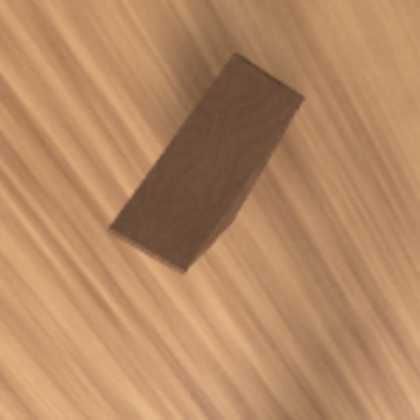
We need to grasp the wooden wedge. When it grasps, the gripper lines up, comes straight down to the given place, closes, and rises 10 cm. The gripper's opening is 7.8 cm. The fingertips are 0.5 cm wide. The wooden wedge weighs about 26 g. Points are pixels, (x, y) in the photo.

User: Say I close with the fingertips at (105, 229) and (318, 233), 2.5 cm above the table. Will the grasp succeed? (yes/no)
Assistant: no
